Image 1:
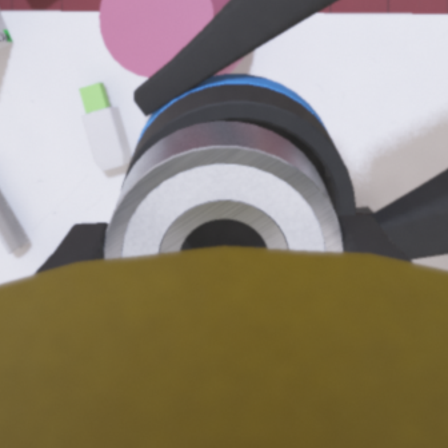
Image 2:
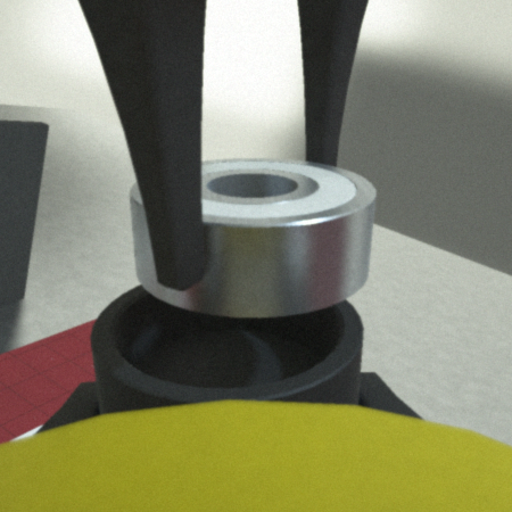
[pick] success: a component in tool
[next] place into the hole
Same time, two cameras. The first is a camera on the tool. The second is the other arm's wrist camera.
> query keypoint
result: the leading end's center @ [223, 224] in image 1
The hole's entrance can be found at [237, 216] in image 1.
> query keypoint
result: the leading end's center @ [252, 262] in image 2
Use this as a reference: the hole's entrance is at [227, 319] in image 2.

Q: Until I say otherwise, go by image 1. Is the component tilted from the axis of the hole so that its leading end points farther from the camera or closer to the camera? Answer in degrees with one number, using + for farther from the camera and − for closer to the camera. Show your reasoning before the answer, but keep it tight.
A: Leading end at [223, 224]
10 mm back along its center line: [223, 247]
If it were straight, that would be at [224, 248]
The difference has a component of 0.6 px closer to the camera
At about 4.83 px/mm, that's 0.6 / 4.83 = 0.1 mm
Its back end leans asin(0.1 / 10) = 1° that way, so its leading end points farther from the camera
So: 1

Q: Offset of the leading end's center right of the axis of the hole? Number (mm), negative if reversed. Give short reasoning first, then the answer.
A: Leading end at [223, 224], hole at [237, 216]
Gap along the axis ≈ 11.9 mm
Pushed straight in, it lands at [223, 200]
Its miss has a component of 13.8 px left
Scale that way ≈ 4.51 px/mm
Offset = 13.8 / 4.51 = 3.1 mm
So: -3.1

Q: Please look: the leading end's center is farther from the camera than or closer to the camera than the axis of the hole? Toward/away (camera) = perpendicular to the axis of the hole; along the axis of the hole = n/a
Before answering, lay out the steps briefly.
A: Image 1: leading end at [223, 224], hole at [237, 216]
Image 2: leading end at [252, 262], hole at [227, 319]
Let g be the gap along the axis, d the offset away from image 1's camera, and s the offset to the right in image 1
s ≈ -3.1 mm
In image 1 it looks 1.4 mm out along the axis: 0.43 g + 0.9 d + 0.02 s = 1.4
In image 2 it looks 10.7 mm out along the axis: 0.88 g + 0.25 d - 0.41 s = 10.7
Solving: g = 11.9 mm, d = -4.0 mm
So: closer
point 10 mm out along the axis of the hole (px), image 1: [239, 237]
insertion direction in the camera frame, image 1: [-0.03, -0.24, 0.97]
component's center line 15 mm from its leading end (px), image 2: [252, 186]
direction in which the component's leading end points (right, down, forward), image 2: [0.00, 0.92, 0.39]
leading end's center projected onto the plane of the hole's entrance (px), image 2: [252, 317]

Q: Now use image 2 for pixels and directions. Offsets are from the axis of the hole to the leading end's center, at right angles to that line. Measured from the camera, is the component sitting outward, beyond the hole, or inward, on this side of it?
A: Outward
